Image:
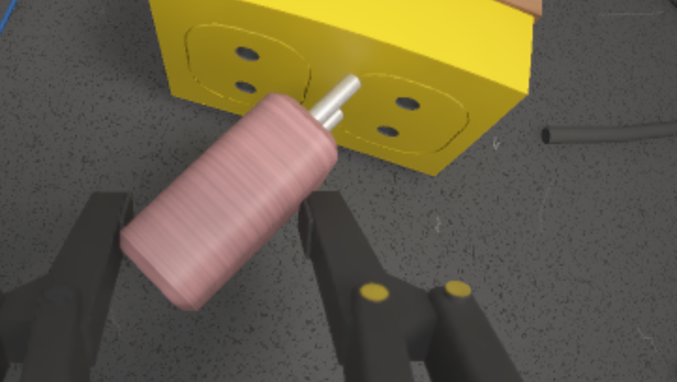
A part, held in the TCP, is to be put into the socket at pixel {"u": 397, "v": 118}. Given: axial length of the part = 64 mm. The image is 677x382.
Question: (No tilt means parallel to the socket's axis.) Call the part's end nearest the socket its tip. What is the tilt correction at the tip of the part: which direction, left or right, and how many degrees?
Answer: Left, 27°
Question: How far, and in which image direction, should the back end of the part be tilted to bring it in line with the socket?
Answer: 27° to the right
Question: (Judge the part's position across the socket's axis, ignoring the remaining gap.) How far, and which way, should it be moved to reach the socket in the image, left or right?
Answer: 14.0 mm right
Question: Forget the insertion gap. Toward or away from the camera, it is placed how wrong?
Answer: Too much toward the camera
